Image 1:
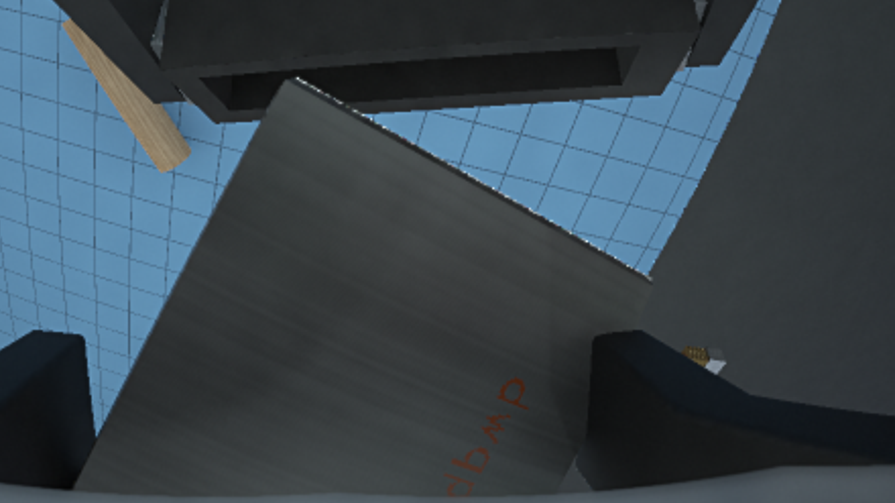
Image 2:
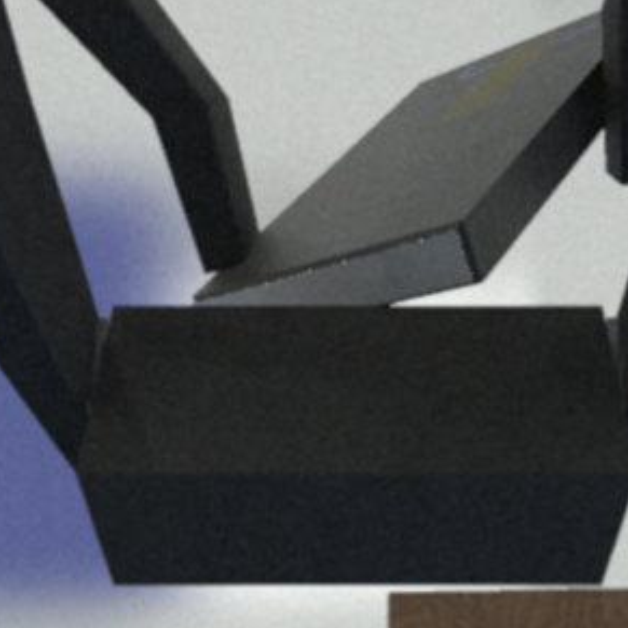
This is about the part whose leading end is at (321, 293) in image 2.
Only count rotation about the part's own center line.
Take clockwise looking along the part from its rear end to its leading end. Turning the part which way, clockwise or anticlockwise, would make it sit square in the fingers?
anticlockwise
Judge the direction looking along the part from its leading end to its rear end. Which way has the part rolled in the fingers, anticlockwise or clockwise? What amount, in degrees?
14° anticlockwise
